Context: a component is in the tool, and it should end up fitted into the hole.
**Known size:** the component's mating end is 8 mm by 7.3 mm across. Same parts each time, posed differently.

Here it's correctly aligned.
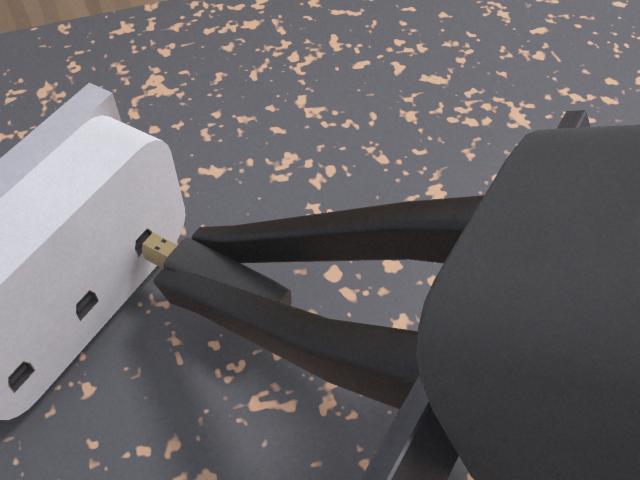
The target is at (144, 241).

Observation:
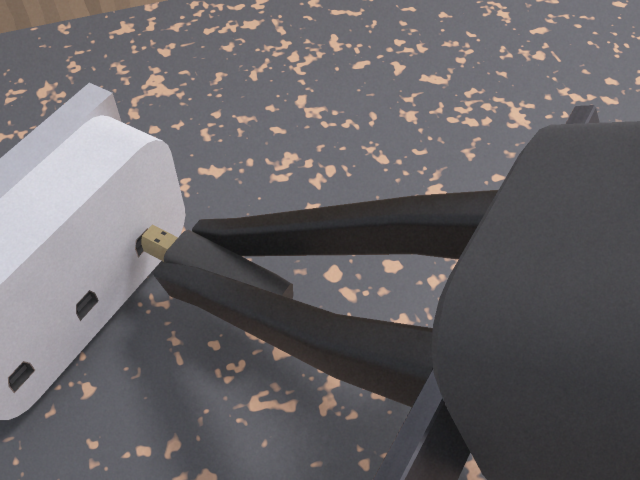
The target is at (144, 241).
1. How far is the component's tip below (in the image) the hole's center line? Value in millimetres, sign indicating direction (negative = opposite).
-2.2

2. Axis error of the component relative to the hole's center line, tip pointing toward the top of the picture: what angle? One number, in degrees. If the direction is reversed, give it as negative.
0.3
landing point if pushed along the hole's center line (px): (142, 233)
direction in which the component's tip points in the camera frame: [-0.86, -0.41, 0.29]

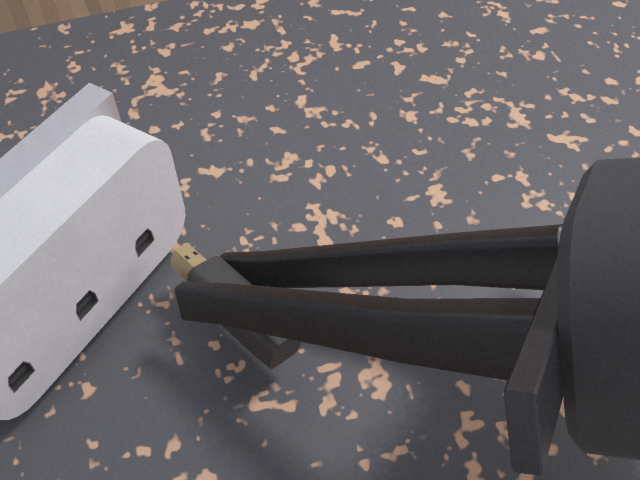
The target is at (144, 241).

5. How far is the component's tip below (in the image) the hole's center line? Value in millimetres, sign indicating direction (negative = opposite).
-2.0

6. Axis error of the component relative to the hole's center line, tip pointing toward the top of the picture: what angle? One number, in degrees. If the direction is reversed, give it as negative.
12.6
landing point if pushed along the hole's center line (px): (152, 239)
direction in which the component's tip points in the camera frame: [-0.71, -0.56, 0.43]

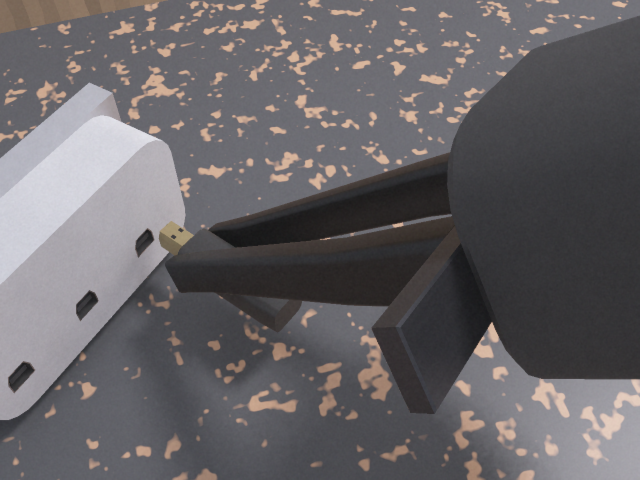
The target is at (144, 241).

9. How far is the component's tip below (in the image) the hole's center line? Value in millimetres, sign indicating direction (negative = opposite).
-6.3

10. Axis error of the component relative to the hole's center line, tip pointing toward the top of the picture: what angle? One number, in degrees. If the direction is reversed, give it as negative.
5.4
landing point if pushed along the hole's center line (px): (153, 225)
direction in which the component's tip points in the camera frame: [-0.80, -0.47, 0.37]

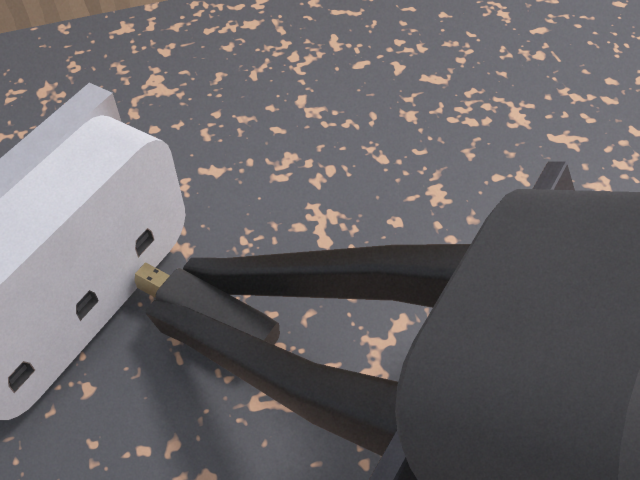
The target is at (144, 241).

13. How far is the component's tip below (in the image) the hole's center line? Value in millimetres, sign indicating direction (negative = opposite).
10.0

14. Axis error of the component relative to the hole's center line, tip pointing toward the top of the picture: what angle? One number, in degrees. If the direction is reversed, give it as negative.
0.9
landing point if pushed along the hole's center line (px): (138, 271)
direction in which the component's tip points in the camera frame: [-0.86, -0.42, 0.30]

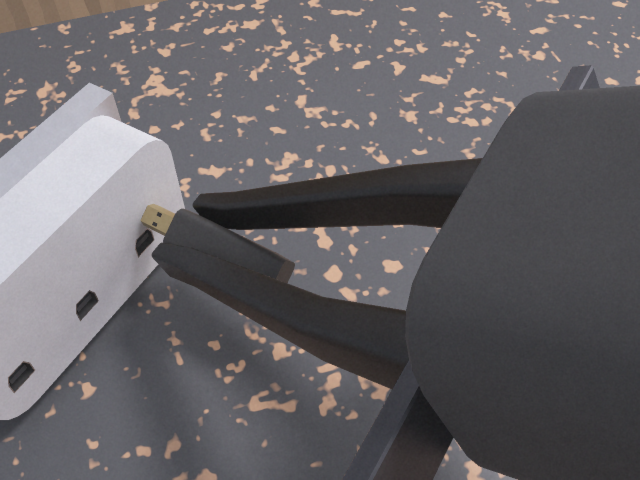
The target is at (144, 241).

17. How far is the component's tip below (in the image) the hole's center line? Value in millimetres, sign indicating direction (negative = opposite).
-8.9

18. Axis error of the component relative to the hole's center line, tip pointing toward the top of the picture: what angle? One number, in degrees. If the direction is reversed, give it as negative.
0.0
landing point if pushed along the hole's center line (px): (148, 214)
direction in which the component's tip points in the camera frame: [-0.86, -0.40, 0.31]

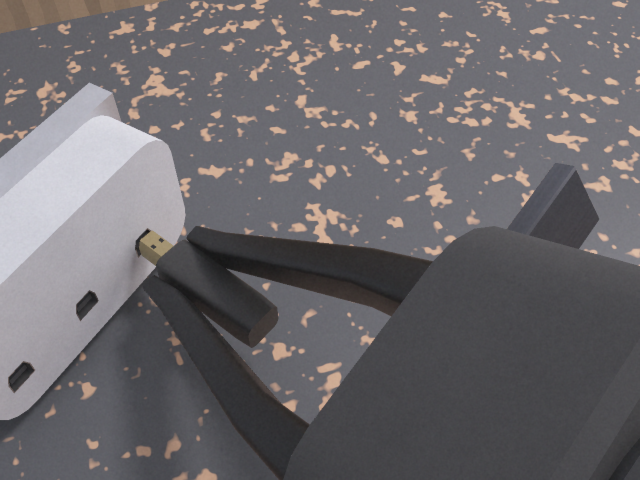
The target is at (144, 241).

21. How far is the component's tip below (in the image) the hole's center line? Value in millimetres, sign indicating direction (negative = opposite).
-0.6

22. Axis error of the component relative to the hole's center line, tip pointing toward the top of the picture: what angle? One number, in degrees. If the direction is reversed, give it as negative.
7.8
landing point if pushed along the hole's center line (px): (142, 238)
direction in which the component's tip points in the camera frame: [-0.77, -0.50, 0.38]

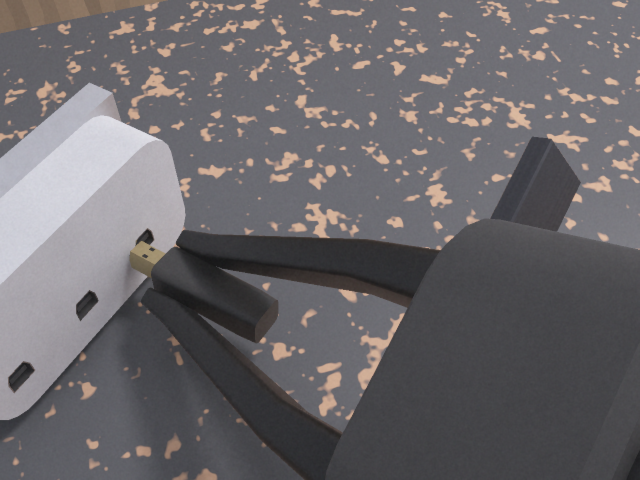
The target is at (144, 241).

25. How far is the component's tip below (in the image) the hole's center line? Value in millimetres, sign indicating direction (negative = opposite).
4.5

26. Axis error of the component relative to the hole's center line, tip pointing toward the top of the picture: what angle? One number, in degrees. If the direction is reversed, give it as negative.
0.3
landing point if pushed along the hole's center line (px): (136, 252)
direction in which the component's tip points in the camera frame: [-0.86, -0.41, 0.32]
